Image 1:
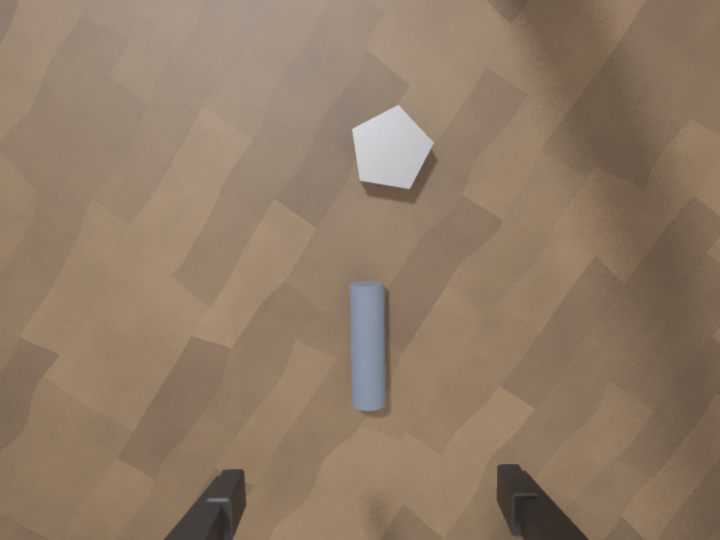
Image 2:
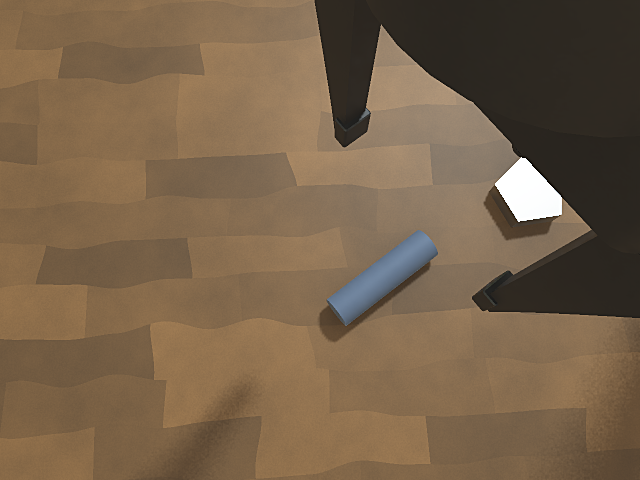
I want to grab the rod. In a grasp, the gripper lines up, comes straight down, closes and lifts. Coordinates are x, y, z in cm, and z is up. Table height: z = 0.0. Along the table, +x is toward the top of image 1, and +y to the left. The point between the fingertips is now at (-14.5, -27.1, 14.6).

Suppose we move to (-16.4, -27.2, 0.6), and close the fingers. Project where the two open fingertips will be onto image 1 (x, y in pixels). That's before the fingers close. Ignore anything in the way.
(306, 378) and (430, 375)

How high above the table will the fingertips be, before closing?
0.6 cm

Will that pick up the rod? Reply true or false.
true

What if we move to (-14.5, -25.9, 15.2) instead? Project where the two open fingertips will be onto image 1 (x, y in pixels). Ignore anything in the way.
(195, 500) and (457, 495)

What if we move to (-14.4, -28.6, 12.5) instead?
(305, 448) and (523, 444)
